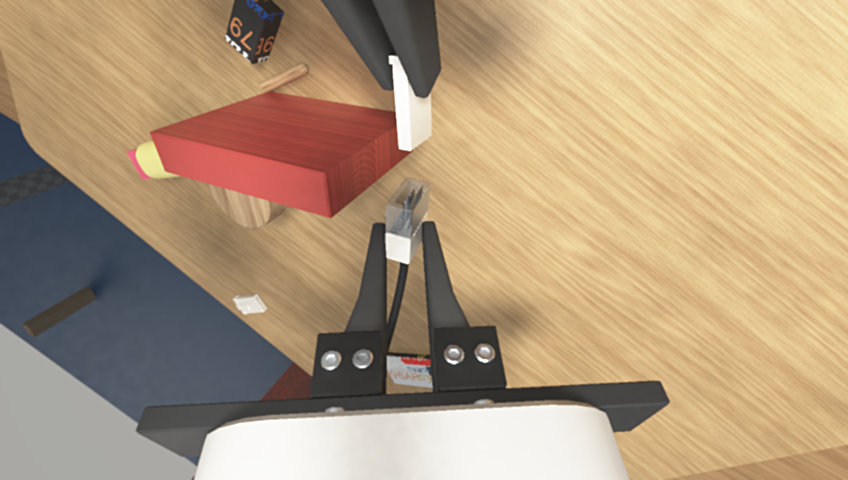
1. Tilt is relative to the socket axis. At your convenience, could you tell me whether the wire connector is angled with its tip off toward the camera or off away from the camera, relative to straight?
Toward
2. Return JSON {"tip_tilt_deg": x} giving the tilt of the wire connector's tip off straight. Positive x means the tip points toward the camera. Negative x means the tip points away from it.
{"tip_tilt_deg": 6}
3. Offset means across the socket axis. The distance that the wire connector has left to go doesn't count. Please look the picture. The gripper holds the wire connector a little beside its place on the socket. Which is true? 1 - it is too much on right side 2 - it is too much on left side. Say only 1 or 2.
1
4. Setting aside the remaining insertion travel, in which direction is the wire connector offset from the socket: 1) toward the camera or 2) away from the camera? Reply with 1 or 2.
2
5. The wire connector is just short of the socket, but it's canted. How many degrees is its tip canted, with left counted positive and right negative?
-6°
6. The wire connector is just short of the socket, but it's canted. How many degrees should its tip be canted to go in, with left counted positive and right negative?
+6°
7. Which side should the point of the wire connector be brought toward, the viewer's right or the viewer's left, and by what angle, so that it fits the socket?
The viewer's left, 6°
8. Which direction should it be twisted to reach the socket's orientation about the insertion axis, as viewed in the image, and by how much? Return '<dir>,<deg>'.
counterclockwise,9
